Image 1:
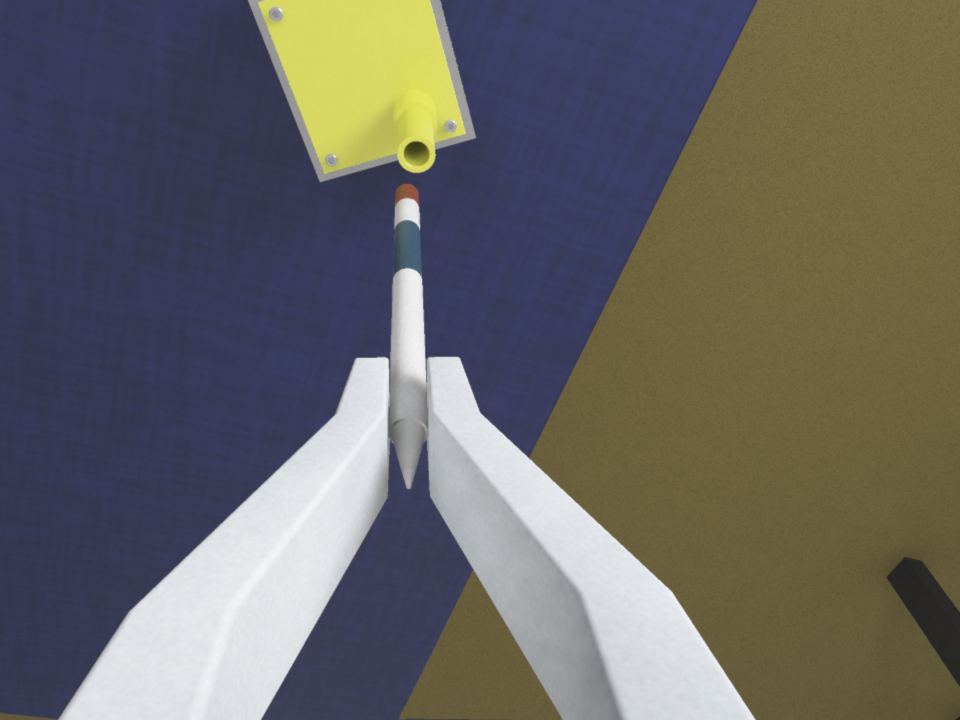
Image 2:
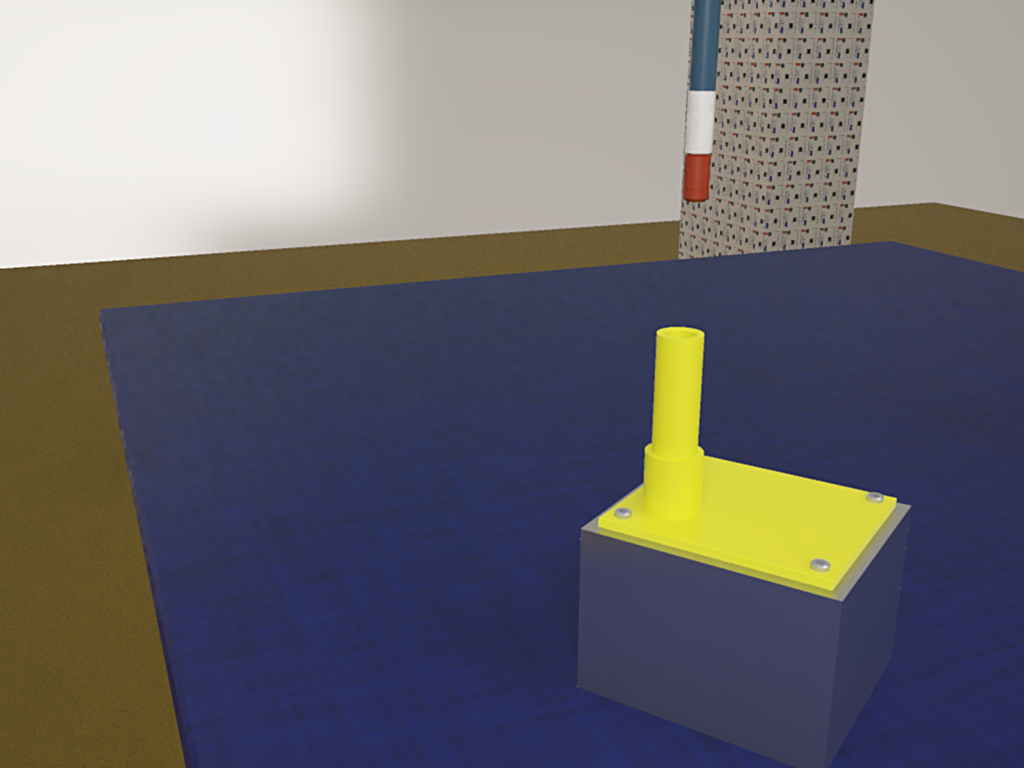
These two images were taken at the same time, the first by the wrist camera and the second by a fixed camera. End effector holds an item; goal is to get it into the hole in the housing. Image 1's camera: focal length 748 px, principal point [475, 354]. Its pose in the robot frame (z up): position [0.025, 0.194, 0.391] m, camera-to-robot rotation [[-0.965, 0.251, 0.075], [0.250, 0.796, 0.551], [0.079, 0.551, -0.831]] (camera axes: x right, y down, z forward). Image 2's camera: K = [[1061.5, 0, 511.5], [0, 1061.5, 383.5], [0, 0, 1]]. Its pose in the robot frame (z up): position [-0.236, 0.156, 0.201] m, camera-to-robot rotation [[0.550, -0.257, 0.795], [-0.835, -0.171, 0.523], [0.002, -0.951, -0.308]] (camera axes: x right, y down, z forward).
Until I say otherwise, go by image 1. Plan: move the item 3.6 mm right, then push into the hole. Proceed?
Yes. It's already straight, so go ahead.
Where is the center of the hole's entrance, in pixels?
[416, 154]
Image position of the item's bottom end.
[407, 193]
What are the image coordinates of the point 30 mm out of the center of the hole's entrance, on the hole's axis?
[417, 183]
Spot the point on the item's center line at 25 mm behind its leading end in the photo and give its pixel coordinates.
[407, 224]
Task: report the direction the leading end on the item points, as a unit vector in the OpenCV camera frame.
[-0.08, -0.54, 0.84]
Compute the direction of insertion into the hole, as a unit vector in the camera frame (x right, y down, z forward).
[-0.08, -0.55, 0.83]
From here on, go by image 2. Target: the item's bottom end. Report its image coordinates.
[695, 201]
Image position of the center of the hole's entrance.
[680, 333]
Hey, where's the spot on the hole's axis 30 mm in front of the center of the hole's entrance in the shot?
[685, 233]
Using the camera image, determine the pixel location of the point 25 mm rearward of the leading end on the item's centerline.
[700, 112]
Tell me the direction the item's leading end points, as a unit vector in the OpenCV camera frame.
[-0.01, 0.95, 0.31]
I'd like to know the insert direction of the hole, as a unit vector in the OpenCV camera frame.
[0.00, 0.95, 0.31]
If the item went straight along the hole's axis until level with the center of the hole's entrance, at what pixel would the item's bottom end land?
[688, 331]
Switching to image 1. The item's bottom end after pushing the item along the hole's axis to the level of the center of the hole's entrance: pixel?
[406, 154]
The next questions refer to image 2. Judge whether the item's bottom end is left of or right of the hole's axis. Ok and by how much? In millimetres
2.3 mm right
